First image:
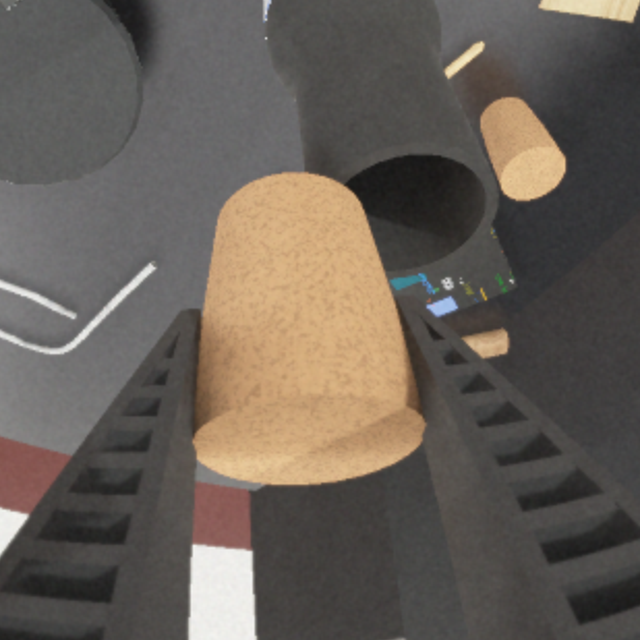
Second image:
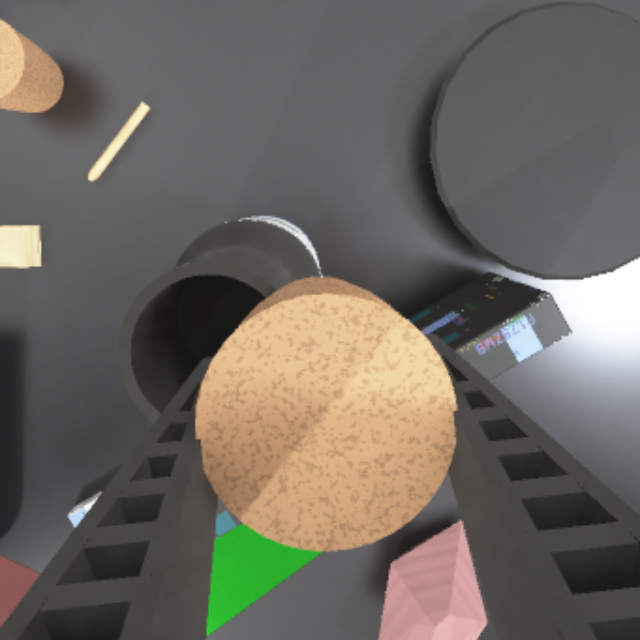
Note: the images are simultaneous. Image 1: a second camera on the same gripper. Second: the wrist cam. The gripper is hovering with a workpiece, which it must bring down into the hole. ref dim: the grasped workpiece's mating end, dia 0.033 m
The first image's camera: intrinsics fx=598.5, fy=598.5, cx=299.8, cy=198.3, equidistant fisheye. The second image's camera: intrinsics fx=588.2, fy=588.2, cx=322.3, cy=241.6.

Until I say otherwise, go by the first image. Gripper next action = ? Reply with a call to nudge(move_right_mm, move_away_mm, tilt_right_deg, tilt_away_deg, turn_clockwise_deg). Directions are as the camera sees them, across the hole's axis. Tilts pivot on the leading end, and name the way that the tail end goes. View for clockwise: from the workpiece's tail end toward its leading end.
nudge(22.8, 4.3, 0, 0, 0)
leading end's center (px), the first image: (291, 228)
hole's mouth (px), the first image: (406, 218)
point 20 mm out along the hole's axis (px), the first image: (427, 297)
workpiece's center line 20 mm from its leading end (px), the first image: (298, 312)
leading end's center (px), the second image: (319, 344)
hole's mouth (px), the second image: (210, 352)
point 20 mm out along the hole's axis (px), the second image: (191, 380)
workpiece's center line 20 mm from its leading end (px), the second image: (322, 371)
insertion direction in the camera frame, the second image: [-0.03, -0.06, 1.00]
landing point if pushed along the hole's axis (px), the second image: (319, 343)
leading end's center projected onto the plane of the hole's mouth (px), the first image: (291, 223)
